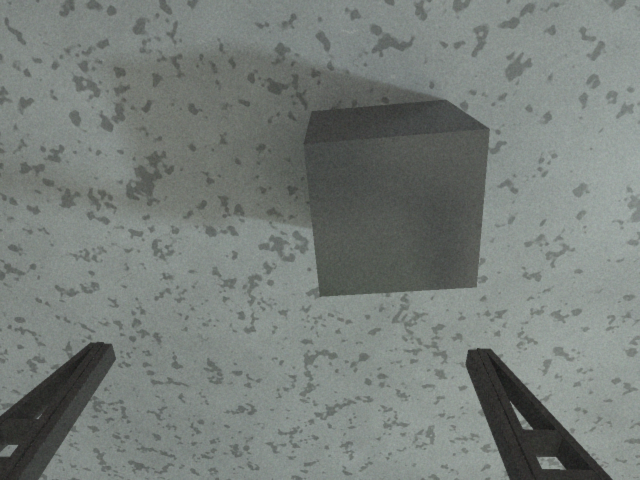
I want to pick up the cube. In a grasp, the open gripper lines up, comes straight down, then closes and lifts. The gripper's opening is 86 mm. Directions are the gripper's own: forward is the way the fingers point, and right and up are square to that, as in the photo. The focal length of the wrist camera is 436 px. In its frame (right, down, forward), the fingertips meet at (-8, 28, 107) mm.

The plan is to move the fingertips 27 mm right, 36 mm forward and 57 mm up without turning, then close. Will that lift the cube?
No

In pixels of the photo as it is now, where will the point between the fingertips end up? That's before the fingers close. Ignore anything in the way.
(399, 89)

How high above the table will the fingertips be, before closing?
13 mm

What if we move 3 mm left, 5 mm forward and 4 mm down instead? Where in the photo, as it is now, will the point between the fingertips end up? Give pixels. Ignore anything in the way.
(278, 350)

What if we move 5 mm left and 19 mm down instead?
(272, 410)
